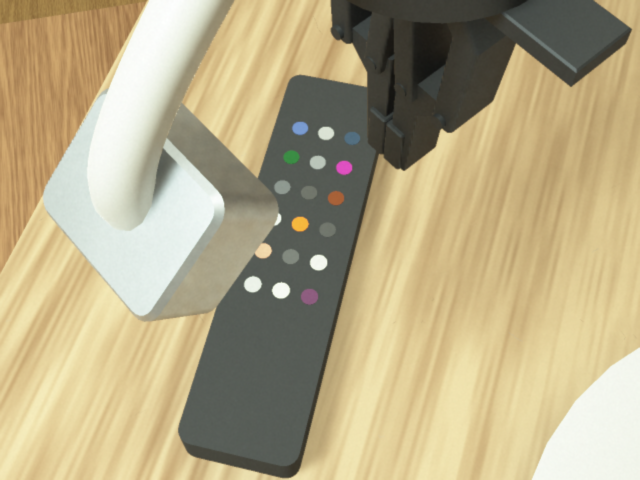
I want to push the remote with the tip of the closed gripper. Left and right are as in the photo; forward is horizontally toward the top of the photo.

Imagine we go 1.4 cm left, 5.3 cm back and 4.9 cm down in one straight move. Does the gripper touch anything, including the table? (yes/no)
no
